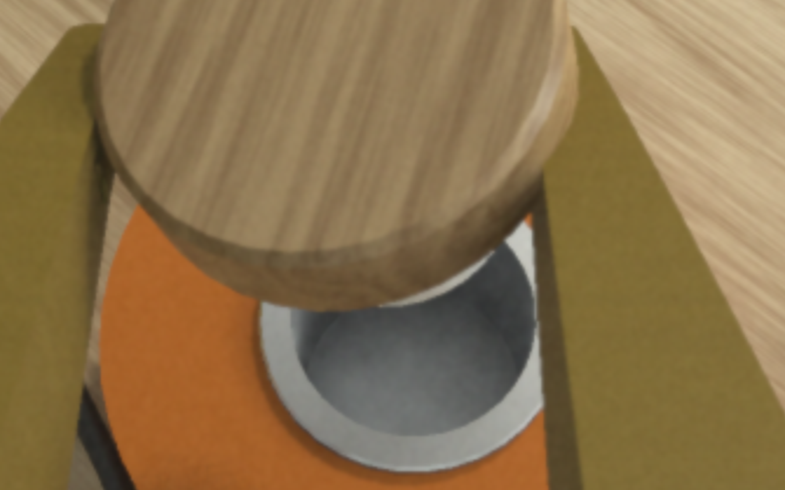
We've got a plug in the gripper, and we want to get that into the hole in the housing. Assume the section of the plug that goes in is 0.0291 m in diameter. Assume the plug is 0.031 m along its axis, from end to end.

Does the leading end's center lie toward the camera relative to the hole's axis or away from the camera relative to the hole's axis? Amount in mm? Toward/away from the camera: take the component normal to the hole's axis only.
0 mm
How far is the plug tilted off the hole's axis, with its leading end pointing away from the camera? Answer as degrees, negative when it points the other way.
0
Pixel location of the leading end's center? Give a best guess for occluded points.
(393, 187)
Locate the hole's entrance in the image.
(413, 313)
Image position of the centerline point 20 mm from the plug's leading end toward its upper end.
(350, 93)
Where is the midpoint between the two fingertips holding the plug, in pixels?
(324, 39)
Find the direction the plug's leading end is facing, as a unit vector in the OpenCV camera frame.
[0.19, 0.52, 0.83]
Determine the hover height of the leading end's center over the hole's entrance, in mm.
36
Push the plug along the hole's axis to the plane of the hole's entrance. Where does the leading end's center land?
(395, 314)
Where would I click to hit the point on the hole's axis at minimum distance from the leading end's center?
(415, 187)
